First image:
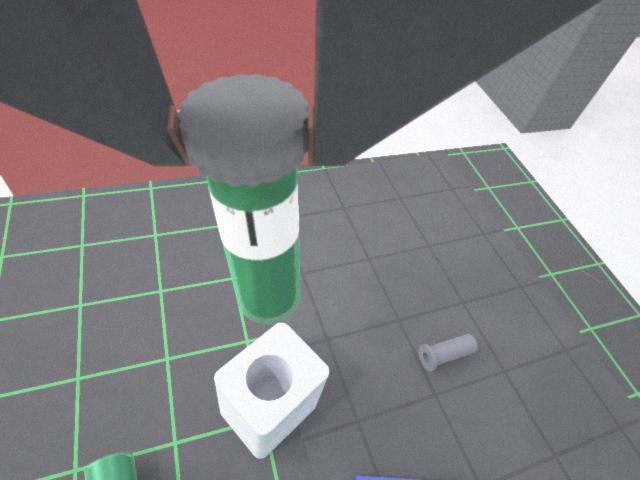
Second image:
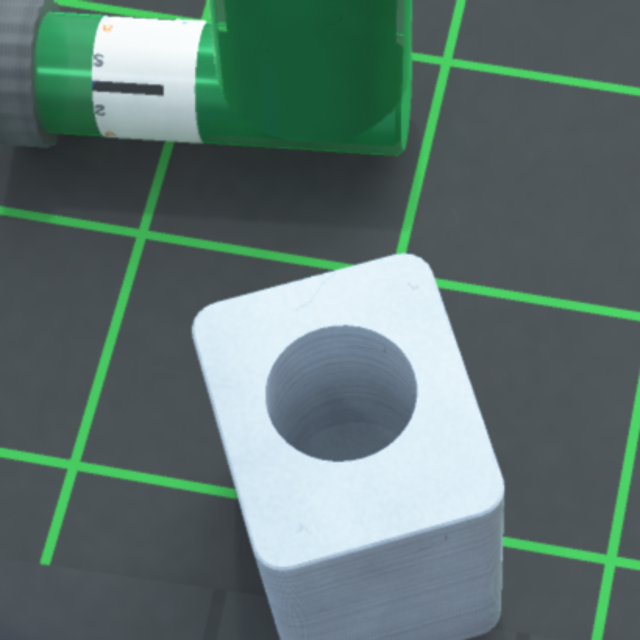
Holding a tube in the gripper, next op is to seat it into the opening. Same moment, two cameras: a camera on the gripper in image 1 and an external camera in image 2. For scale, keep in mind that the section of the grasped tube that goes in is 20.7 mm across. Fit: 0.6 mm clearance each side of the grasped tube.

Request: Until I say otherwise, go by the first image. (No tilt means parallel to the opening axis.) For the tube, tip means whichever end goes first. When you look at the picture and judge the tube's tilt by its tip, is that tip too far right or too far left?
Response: The tip is too far right.
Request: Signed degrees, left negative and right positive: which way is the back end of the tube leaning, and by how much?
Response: -6°
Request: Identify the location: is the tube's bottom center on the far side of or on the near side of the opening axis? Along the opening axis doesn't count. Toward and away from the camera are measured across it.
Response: far side
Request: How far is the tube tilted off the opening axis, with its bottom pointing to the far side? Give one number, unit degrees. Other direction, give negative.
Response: 0
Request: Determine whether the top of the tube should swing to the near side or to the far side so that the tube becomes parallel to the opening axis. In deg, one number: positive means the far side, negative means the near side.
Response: 0
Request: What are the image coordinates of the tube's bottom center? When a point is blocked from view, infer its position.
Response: (269, 297)
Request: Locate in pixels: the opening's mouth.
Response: (269, 376)
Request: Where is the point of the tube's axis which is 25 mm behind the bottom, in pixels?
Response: (263, 251)
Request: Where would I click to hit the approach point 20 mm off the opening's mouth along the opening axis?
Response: (271, 359)
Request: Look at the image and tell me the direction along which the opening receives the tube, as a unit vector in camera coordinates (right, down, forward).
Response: [-0.13, 0.61, 0.78]
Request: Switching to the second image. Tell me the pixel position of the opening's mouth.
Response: (341, 392)
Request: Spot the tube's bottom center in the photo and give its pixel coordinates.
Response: (313, 72)
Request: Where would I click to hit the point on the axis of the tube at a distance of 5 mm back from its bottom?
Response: (312, 39)
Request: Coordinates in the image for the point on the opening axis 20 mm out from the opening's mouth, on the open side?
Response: (330, 323)
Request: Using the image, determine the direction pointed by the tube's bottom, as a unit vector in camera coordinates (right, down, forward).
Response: [-0.04, 0.44, 0.90]
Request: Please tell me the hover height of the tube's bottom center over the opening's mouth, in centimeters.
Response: 7.10
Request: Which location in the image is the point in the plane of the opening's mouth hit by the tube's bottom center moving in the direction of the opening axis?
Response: (355, 379)
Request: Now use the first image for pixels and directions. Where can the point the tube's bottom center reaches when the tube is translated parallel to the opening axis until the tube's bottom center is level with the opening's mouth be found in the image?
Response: (263, 374)
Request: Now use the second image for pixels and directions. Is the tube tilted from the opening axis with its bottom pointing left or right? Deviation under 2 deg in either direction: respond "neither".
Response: left
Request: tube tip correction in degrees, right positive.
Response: 4
